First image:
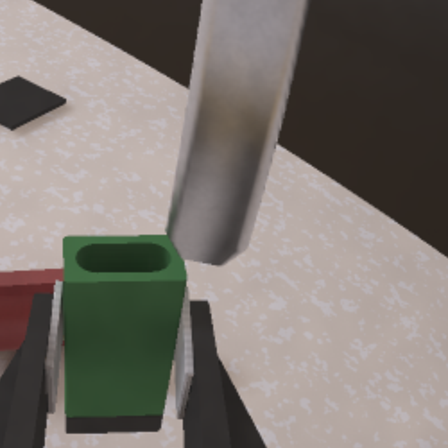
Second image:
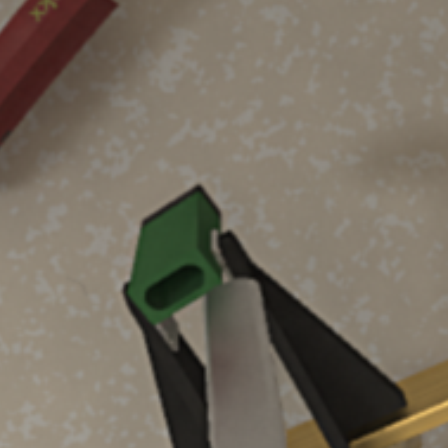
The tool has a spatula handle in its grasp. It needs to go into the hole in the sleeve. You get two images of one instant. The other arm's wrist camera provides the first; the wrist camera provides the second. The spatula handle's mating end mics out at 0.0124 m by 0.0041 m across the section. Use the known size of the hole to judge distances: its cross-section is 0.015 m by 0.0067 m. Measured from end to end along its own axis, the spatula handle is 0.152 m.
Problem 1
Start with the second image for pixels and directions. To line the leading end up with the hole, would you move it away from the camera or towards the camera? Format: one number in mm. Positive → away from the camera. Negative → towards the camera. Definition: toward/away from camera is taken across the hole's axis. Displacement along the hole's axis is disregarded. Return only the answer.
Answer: 2.7

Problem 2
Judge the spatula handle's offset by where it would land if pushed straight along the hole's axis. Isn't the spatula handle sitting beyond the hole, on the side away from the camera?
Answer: No

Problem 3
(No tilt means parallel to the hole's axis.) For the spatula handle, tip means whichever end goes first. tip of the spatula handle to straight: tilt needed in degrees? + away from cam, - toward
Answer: -2°

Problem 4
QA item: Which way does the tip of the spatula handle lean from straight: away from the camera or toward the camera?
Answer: The tip leans 2° away from the camera.

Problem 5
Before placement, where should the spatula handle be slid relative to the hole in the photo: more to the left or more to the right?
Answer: It should be slid more to the left.

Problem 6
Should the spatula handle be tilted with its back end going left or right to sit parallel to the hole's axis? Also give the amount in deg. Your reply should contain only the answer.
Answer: 2 deg left

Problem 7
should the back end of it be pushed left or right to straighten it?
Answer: left

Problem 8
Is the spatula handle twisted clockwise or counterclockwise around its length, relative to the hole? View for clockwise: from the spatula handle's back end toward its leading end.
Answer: Clockwise

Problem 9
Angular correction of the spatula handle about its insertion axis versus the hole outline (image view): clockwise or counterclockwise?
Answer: counterclockwise
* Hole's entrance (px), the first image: [123, 257]
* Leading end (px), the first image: [202, 257]
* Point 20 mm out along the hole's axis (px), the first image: [130, 149]
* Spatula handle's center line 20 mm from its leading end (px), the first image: [228, 143]
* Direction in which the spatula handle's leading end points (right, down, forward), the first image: [-0.05, 0.78, 0.63]
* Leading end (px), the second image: [229, 286]
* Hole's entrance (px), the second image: [174, 287]
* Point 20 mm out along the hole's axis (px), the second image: [170, 331]
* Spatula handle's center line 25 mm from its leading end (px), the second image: [236, 341]
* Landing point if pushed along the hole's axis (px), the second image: [229, 278]
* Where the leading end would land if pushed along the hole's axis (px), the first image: [198, 277]
